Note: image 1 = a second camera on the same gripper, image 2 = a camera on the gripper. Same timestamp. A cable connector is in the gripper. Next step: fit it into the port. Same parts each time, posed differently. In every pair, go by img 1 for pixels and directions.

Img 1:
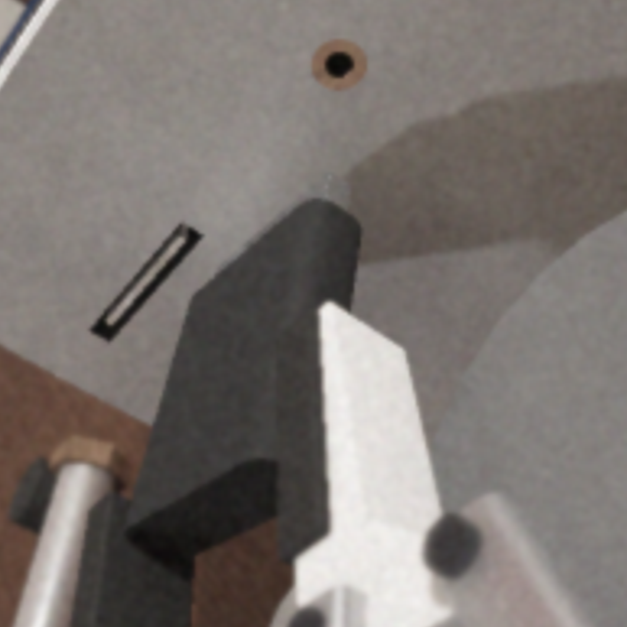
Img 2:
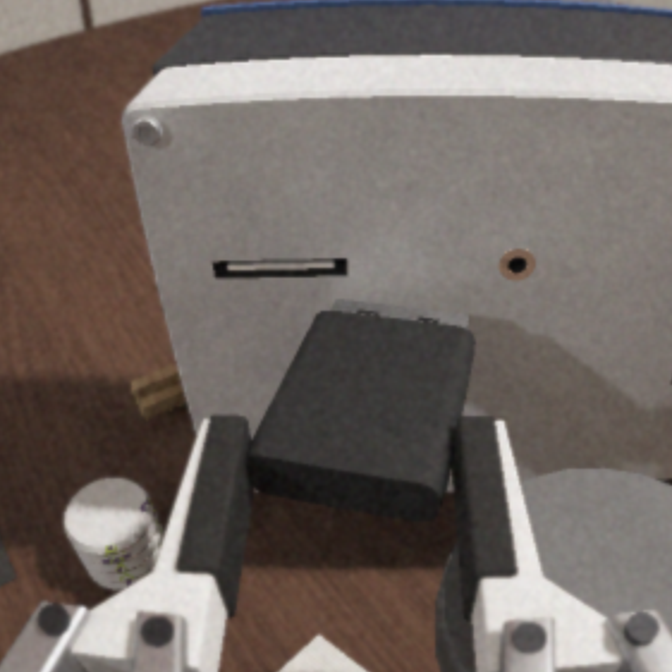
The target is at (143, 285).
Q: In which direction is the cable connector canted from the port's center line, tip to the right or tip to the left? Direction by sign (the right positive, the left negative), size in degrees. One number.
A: +7.7
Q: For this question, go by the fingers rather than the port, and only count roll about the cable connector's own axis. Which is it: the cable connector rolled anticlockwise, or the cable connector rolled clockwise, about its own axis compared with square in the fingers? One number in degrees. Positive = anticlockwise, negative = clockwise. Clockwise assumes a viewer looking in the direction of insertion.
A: +0.6
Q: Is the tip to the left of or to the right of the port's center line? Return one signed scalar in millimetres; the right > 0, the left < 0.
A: +21
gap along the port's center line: 5 mm

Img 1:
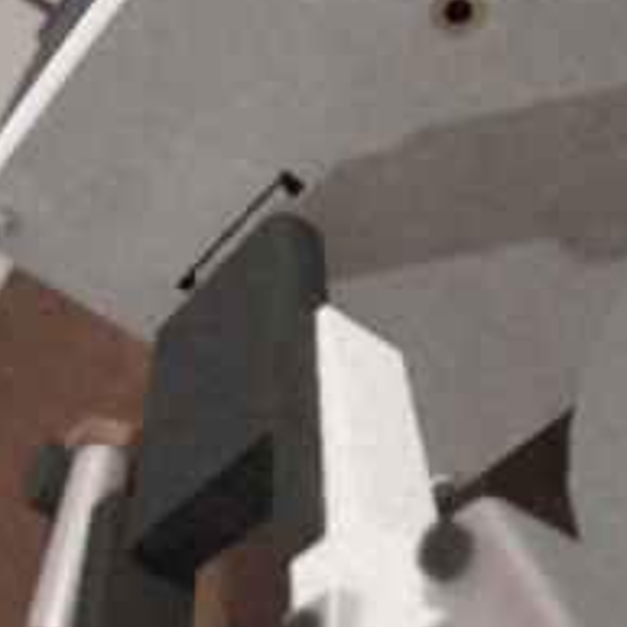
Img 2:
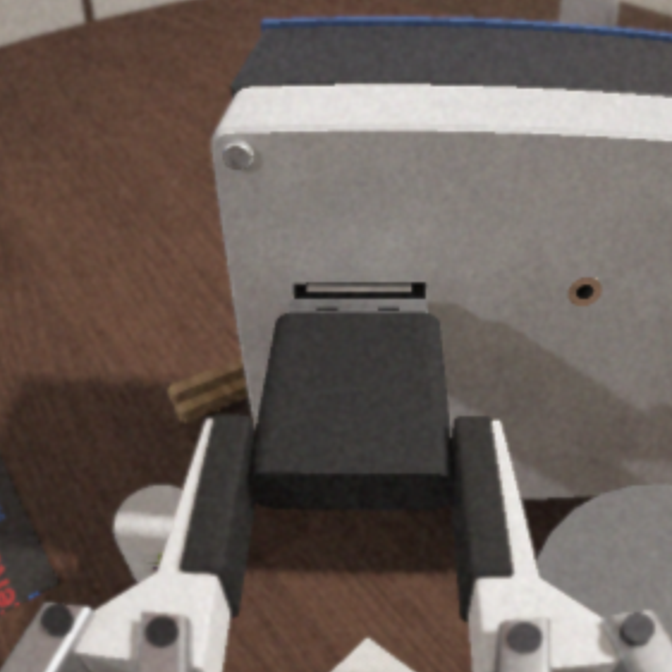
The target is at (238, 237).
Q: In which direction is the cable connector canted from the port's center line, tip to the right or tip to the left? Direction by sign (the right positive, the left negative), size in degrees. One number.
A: 0.0
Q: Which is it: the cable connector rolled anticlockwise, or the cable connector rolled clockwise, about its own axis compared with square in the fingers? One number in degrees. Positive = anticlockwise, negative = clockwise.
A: 0.0
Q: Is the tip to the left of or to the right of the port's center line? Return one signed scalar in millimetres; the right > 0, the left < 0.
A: 0
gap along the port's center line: 5 mm

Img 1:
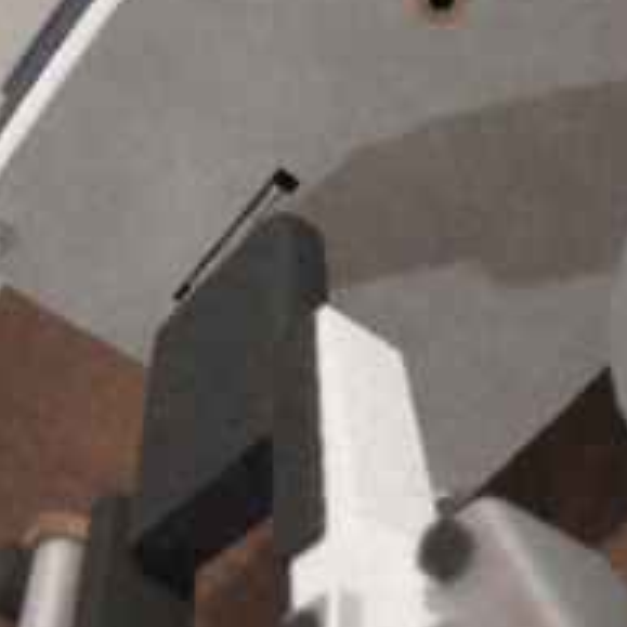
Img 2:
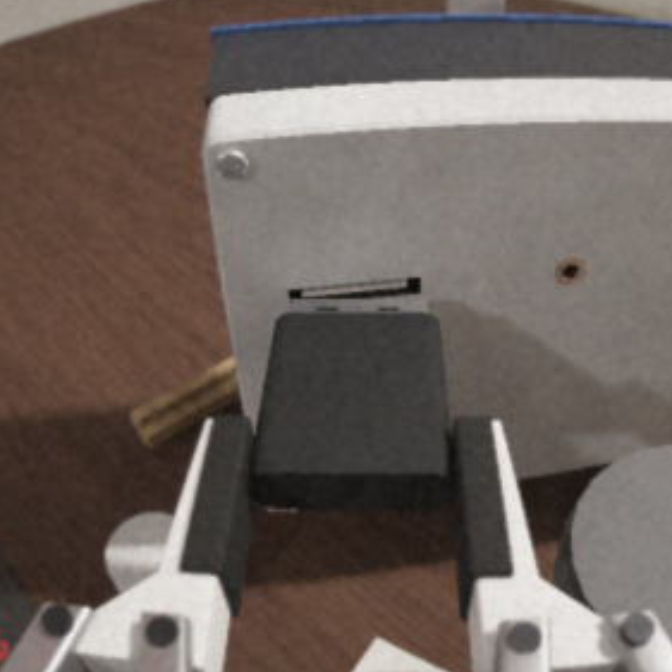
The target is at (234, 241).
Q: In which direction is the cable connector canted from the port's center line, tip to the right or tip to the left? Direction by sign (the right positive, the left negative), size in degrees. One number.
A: +6.7
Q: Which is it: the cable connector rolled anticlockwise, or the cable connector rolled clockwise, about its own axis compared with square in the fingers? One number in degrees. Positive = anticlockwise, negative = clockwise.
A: 0.0
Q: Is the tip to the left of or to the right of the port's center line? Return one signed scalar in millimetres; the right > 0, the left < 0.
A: 0
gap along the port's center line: 5 mm
